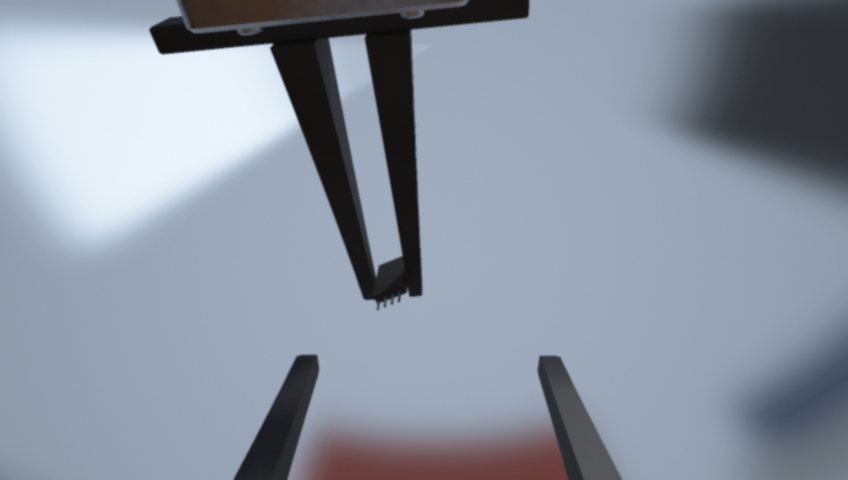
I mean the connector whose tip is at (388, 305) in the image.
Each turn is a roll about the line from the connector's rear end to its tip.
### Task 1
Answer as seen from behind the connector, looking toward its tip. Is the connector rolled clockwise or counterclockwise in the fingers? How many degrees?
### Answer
clockwise, 19 degrees
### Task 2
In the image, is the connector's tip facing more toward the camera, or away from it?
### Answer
toward
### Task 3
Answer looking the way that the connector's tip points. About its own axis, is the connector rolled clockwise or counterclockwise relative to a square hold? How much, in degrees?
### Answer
clockwise, 19 degrees
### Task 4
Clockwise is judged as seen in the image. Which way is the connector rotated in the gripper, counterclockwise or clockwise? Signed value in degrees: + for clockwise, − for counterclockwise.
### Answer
-19
